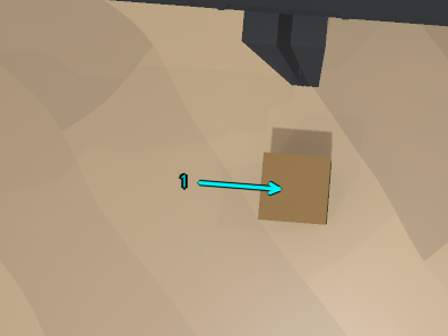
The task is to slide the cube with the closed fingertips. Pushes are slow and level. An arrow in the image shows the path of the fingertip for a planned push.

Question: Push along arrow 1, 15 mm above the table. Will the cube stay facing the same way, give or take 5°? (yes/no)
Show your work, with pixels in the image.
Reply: The push goes from [199, 182] to [278, 189].
In the image, it goes mostly right.
The center of mass is at [297, 190].
The push's line passes through the center of mass.
Pushing right, through the center of mass, slides it with almost no turn.
Answer: yes
